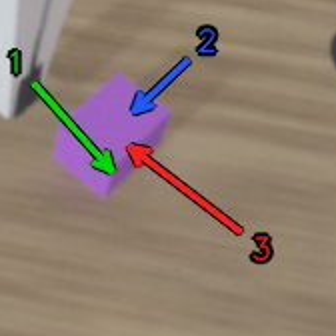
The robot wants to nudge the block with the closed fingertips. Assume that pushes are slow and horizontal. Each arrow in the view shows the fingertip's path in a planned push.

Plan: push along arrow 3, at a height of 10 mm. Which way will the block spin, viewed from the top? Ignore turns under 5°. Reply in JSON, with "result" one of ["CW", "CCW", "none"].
{"result": "none"}
